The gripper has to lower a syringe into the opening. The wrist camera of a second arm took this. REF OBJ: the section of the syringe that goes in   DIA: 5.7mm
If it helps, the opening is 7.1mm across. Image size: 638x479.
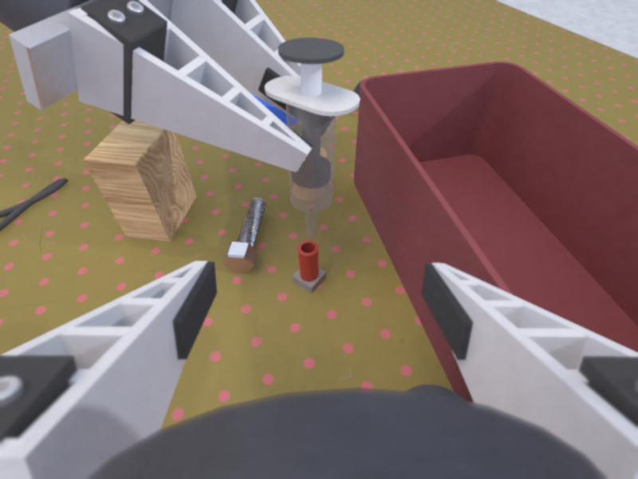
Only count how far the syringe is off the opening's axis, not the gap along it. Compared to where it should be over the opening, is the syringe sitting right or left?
right

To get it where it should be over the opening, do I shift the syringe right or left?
left

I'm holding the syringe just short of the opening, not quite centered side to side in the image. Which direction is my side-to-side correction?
Leftward.

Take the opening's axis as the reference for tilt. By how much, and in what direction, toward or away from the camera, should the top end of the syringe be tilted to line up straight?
3° toward the camera

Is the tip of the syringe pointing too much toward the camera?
Yes

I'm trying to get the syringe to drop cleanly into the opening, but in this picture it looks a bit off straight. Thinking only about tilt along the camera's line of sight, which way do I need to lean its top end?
Toward the camera

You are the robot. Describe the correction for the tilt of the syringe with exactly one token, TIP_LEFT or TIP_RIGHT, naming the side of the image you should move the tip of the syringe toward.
TIP_RIGHT

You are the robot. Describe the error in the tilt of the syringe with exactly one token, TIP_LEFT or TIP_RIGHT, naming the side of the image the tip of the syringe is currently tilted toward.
TIP_LEFT

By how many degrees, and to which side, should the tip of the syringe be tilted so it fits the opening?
2° to the right

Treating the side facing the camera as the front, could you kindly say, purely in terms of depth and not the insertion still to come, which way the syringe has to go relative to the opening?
Toward the front

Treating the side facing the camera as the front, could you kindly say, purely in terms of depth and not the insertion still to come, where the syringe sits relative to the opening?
Behind it

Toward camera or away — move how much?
4.2 mm toward the camera.
